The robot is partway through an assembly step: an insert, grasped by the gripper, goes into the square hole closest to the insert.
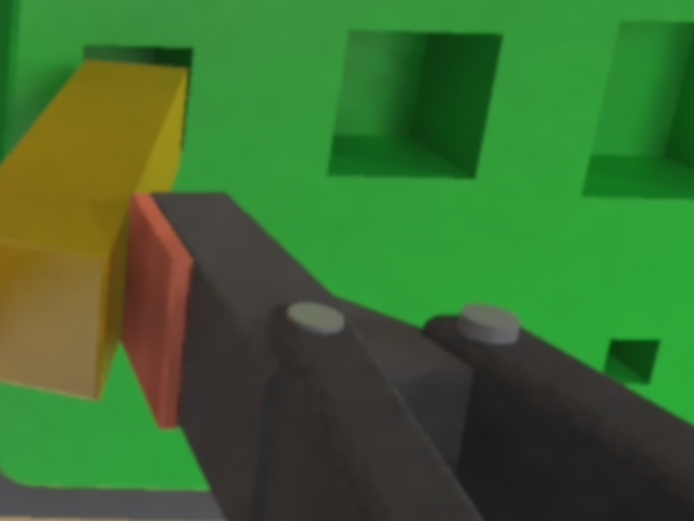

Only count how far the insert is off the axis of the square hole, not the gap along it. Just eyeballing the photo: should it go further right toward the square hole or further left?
It should go further right.
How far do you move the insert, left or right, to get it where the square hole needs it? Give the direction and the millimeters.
1.3 mm right
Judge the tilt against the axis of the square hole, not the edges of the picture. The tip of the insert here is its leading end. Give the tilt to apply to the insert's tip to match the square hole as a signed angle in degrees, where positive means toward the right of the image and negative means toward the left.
-21°
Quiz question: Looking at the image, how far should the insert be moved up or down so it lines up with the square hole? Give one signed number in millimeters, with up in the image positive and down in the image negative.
+0.8 mm
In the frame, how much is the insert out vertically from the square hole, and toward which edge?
0.8 mm, toward the bottom edge
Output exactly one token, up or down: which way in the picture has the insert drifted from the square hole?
down
